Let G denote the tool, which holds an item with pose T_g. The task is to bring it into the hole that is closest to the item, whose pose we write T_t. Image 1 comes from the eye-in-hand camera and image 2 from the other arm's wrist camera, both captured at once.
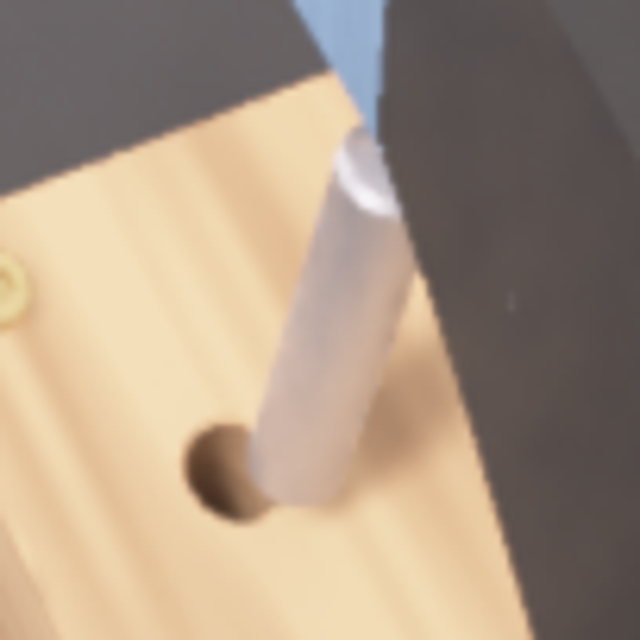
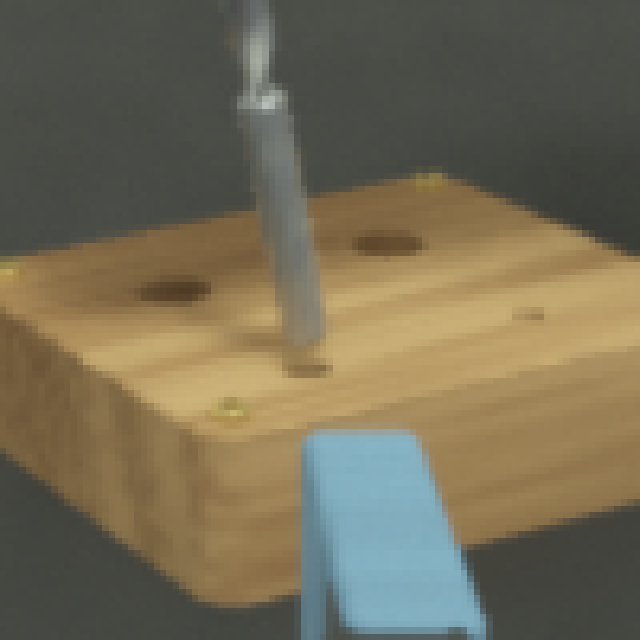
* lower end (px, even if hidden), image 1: x=294, y=467
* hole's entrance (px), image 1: x=235, y=470
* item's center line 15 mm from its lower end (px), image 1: x=338, y=333
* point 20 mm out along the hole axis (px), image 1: x=316, y=347
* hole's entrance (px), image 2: x=304, y=367
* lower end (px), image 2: x=306, y=338
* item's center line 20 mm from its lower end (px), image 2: x=277, y=186
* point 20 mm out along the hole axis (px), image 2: x=302, y=209
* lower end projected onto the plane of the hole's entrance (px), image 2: x=307, y=359
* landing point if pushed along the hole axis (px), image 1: x=283, y=483
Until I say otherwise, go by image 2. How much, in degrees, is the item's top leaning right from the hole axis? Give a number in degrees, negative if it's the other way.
-9
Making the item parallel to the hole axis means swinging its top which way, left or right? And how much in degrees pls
9 degrees right
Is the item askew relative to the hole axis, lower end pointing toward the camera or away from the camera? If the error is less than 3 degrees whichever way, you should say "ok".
away
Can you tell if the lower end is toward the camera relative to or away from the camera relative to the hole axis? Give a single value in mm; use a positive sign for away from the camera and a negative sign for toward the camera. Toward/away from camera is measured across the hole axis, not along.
2.8
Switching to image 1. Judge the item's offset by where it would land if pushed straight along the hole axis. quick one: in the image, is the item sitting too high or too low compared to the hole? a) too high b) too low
b
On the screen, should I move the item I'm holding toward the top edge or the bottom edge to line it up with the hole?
top
